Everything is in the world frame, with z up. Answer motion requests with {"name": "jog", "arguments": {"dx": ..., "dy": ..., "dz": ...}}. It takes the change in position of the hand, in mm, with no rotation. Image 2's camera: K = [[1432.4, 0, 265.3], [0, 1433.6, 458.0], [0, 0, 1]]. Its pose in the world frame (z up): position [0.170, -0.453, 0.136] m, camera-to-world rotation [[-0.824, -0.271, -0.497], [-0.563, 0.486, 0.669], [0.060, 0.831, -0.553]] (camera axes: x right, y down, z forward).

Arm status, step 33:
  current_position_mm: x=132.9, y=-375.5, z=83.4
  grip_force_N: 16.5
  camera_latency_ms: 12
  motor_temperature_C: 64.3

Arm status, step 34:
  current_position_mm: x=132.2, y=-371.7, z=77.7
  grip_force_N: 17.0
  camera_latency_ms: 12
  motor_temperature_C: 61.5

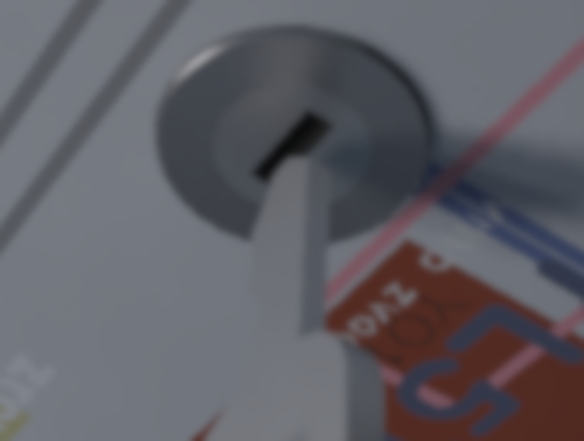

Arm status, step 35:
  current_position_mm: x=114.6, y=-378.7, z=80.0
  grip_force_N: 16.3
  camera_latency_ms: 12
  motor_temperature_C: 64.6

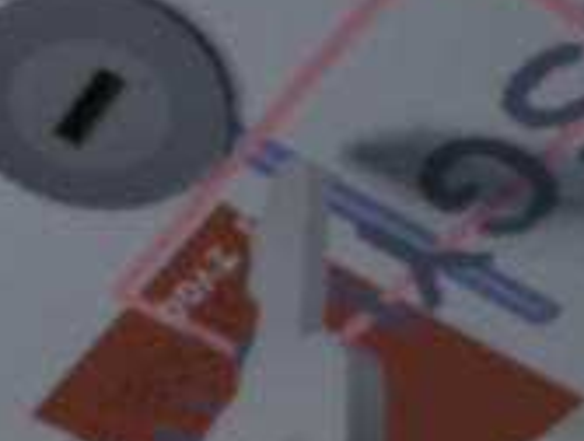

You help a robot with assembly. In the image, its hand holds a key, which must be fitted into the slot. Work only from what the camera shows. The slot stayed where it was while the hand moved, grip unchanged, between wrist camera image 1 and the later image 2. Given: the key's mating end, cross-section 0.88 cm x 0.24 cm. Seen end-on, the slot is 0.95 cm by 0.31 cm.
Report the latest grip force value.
16.3 N
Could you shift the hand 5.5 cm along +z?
{"name": "jog", "arguments": {"dx": 0.0, "dy": 0.0, "dz": 55.0}}
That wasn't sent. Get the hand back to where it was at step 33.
{"name": "jog", "arguments": {"dx": 18.3, "dy": 3.2, "dz": 3.4}}
